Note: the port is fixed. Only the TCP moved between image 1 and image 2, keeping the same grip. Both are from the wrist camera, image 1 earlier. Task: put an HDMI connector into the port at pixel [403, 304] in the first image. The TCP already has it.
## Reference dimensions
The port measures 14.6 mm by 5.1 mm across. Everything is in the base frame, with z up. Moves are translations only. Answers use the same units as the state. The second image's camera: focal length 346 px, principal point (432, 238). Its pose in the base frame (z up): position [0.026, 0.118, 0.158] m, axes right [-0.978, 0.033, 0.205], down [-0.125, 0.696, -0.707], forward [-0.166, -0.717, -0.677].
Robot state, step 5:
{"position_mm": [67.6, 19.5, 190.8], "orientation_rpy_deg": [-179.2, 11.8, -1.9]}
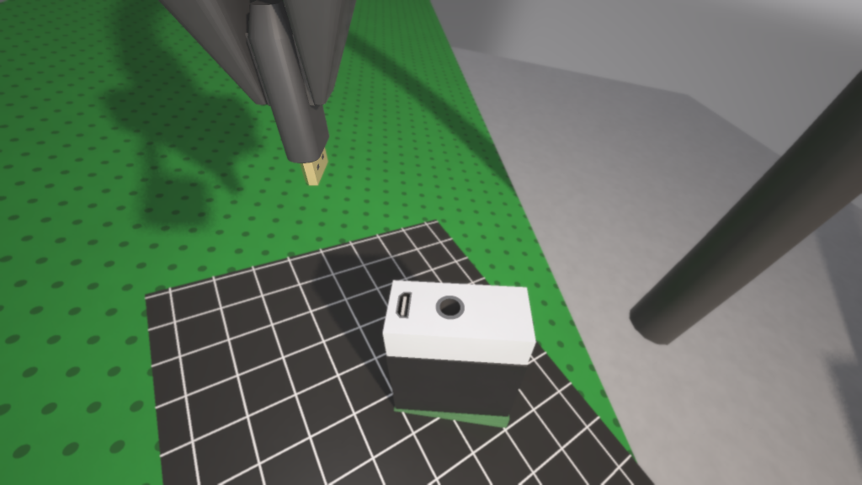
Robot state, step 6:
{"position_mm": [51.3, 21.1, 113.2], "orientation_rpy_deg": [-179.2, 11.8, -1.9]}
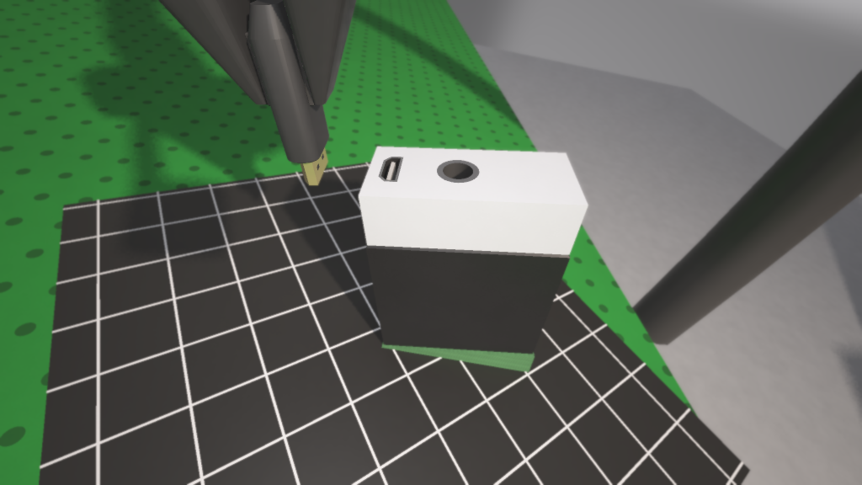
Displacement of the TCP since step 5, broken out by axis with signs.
[-16.3, 1.6, -77.6]

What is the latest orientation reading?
[-179.2, 11.8, -1.9]

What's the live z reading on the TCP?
113.2
